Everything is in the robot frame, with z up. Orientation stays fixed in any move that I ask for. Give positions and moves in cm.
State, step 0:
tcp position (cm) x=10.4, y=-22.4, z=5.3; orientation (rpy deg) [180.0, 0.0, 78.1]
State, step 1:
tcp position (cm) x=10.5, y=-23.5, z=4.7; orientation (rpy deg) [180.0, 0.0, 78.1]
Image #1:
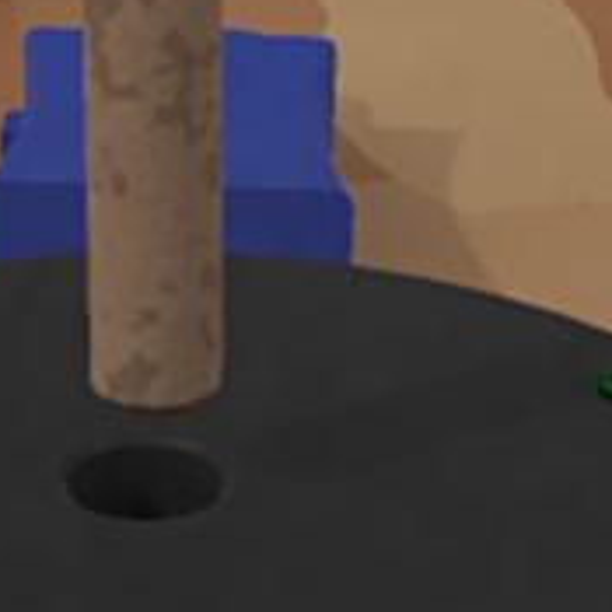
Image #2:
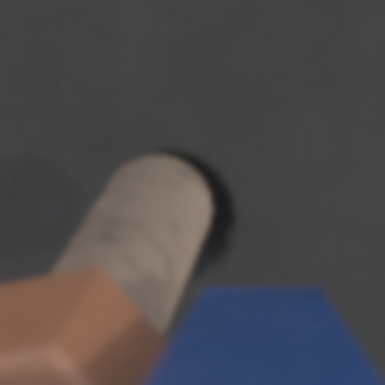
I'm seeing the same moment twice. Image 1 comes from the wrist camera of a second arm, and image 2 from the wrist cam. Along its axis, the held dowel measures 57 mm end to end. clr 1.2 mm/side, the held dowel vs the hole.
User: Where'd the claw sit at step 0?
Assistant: x=10.4, y=-22.4, z=5.3
